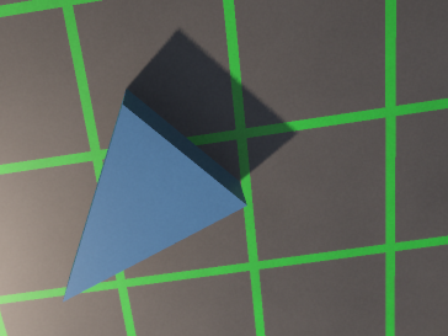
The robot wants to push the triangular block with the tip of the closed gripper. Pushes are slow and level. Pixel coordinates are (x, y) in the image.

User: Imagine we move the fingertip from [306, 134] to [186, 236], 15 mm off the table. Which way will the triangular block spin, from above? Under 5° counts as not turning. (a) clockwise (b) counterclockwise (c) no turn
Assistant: a
